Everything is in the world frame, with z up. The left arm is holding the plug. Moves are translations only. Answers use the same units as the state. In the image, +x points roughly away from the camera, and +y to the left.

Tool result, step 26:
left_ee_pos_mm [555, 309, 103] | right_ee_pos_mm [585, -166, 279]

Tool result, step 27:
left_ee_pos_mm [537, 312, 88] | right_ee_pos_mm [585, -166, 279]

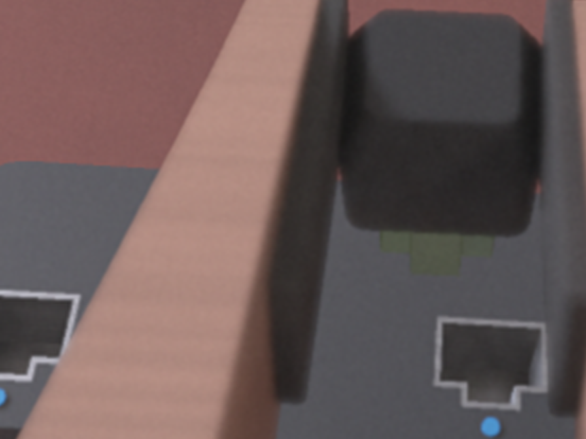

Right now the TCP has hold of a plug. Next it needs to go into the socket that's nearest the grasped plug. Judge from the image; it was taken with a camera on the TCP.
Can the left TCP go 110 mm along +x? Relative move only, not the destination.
[110, 0, 0]
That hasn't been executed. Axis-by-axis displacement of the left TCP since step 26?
[-18, 3, -15]
